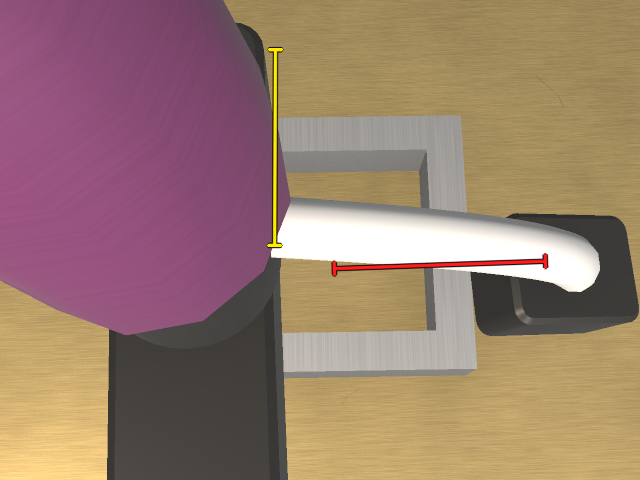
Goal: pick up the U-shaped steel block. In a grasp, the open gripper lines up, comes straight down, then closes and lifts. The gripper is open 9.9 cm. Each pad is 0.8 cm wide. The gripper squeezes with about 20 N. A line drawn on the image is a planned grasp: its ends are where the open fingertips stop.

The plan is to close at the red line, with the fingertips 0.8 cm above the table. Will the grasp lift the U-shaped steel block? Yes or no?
Yes
